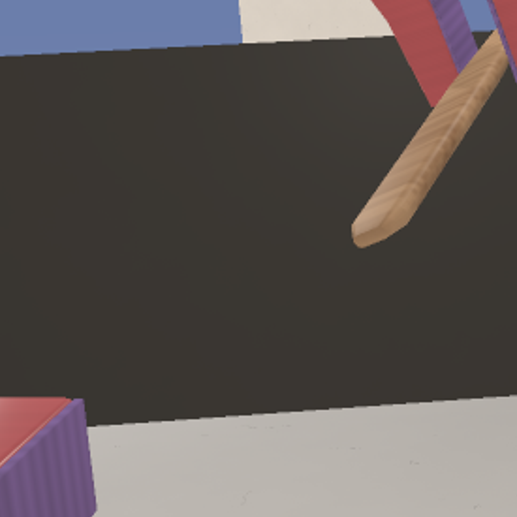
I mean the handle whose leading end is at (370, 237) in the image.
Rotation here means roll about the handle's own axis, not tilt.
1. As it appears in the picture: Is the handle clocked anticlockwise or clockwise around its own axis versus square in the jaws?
Anticlockwise
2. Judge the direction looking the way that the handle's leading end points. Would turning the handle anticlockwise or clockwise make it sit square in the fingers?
Anticlockwise
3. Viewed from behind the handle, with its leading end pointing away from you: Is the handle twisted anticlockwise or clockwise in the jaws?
Clockwise
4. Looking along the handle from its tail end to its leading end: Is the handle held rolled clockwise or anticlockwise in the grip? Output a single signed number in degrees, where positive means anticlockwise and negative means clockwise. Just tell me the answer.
-10
